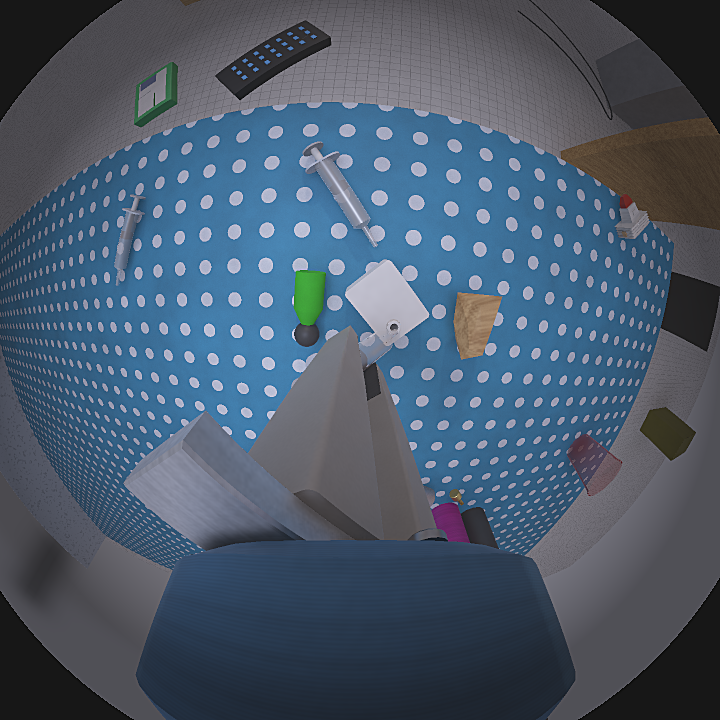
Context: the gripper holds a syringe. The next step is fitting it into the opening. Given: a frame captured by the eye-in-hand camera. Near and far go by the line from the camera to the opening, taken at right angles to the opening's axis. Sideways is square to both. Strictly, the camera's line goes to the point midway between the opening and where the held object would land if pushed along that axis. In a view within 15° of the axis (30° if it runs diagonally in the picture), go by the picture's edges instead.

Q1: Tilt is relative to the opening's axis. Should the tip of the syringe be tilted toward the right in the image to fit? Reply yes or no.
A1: no
